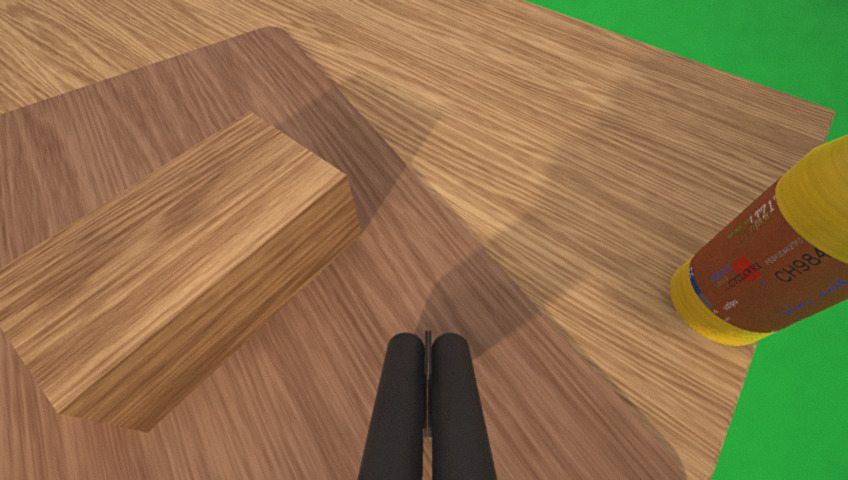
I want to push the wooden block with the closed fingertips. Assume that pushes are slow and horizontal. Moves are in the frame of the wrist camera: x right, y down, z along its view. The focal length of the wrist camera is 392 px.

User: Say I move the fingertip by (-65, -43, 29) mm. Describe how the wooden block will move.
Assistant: It slides, and turns counterclockwise by about 25° (seen from above).

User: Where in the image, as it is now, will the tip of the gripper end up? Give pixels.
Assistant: (278, 238)

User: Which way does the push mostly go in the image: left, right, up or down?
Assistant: left

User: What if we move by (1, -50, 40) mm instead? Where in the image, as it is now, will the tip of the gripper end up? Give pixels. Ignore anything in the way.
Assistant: (429, 224)
